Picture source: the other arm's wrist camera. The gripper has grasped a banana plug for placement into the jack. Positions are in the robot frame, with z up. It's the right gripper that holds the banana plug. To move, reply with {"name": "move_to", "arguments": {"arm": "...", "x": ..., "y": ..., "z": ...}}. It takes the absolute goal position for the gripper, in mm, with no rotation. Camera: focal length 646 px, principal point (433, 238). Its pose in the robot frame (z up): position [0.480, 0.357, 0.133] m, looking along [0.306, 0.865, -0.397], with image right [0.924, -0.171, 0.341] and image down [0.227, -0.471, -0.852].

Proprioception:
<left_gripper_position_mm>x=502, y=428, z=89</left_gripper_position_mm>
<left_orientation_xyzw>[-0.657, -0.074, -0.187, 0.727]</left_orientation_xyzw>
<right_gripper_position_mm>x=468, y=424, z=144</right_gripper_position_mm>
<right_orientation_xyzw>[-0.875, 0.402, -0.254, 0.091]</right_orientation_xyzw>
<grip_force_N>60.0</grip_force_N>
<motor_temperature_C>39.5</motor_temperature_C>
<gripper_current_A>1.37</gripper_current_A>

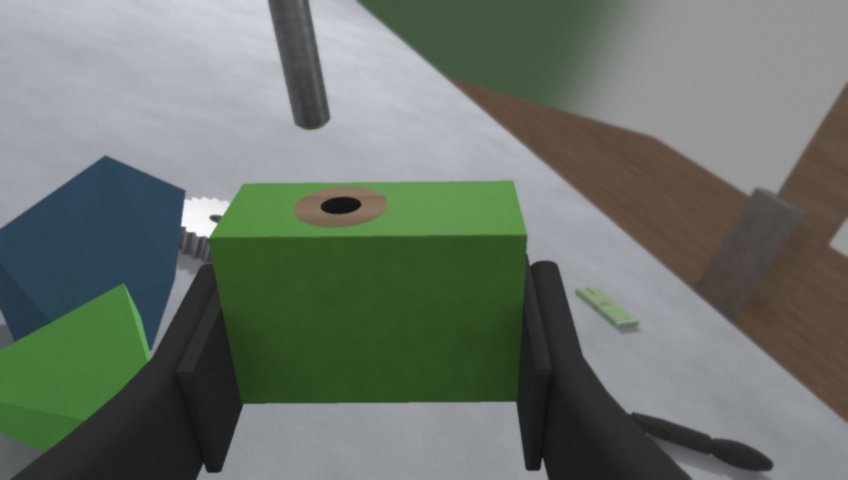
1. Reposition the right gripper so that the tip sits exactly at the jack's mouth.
{"name": "move_to", "arguments": {"arm": "right", "x": 473, "y": 423, "z": 136}}
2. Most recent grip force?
60.0 N
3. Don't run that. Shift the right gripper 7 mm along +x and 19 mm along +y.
{"name": "move_to", "arguments": {"arm": "right", "x": 475, "y": 443, "z": 144}}
